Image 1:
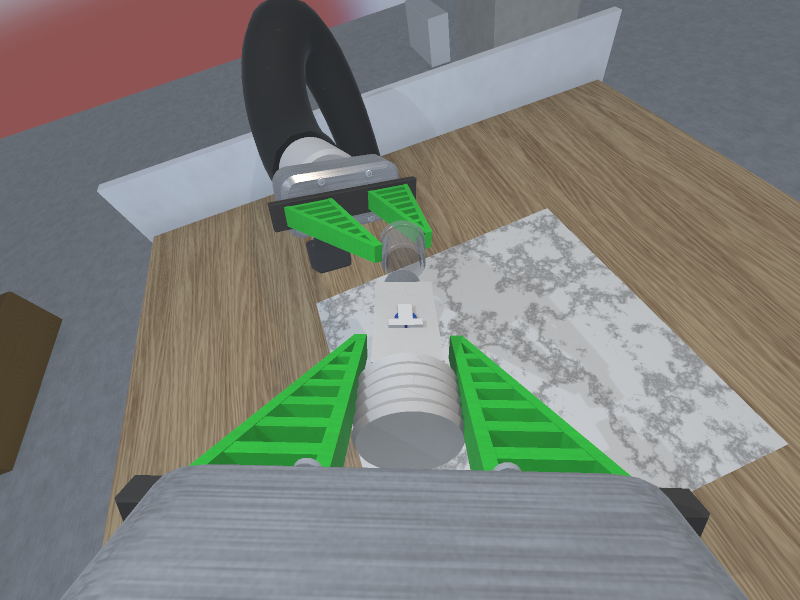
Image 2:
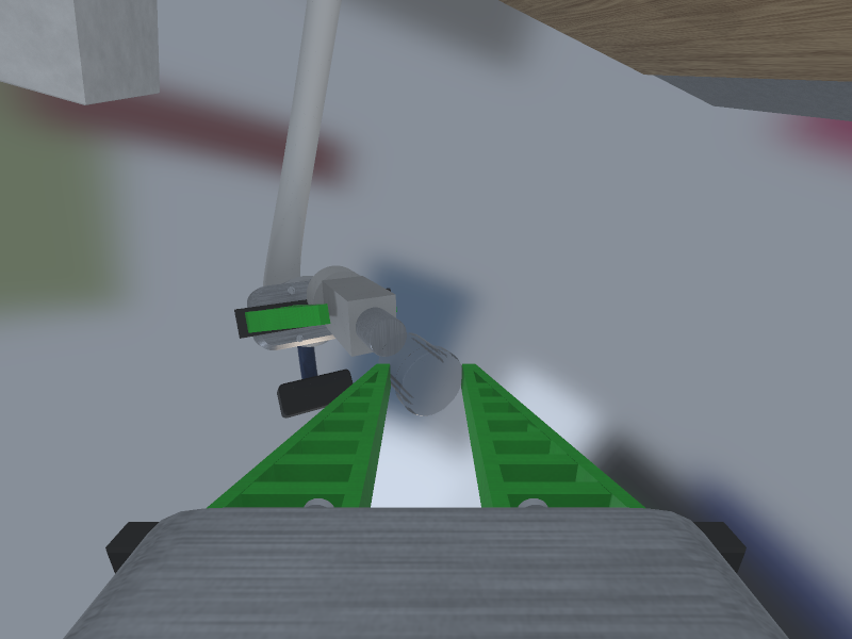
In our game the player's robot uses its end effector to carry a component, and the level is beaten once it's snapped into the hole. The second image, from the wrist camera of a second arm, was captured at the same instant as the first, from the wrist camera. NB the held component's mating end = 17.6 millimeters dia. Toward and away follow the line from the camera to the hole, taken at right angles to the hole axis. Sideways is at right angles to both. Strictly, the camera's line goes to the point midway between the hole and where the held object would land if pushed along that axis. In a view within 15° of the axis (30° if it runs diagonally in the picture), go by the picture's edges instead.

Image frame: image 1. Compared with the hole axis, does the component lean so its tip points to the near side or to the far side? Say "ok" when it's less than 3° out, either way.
ok
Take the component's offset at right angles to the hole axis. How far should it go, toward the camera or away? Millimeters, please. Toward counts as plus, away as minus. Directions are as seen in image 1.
+4.6 mm
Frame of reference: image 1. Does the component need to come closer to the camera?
Yes.
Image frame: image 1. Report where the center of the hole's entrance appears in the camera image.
(403, 263)
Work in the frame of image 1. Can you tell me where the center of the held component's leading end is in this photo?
(402, 284)
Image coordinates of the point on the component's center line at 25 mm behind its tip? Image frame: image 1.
(403, 317)
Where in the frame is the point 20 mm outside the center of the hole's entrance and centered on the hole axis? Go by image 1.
(405, 285)
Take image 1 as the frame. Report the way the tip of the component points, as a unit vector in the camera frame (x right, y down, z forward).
[-0.02, -0.60, 0.80]
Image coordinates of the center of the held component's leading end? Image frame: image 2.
(389, 338)
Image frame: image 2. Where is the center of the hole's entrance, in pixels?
(403, 358)
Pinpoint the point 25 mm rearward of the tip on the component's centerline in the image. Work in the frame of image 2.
(368, 320)
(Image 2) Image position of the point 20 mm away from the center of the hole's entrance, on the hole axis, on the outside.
(384, 341)
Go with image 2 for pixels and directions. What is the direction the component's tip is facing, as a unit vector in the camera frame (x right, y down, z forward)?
[0.48, 0.29, -0.83]
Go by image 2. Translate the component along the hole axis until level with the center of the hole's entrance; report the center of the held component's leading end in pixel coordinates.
(401, 348)
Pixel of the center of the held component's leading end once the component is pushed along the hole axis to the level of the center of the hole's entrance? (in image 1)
(401, 271)
